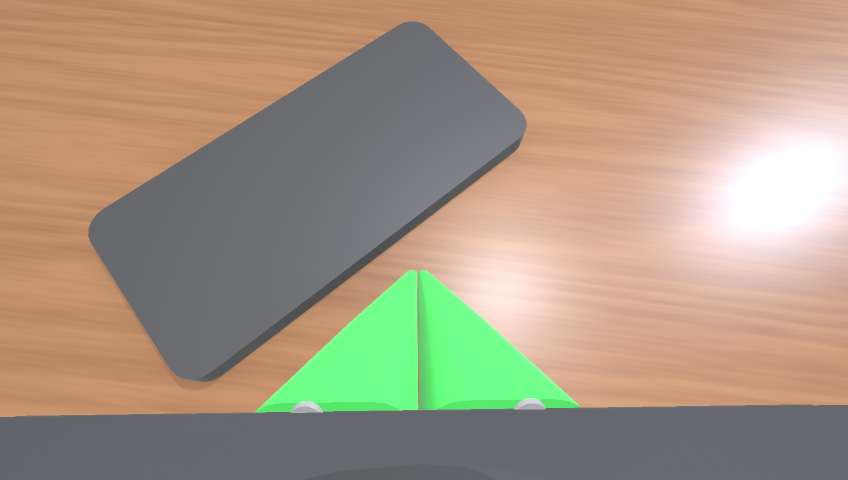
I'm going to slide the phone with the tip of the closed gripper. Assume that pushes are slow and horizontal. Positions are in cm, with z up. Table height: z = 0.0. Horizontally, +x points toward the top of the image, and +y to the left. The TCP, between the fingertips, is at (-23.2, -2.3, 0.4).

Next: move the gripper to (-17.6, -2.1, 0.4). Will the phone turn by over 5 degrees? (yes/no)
yes

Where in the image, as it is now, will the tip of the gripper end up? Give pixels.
(411, 137)

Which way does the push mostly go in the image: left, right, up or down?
up
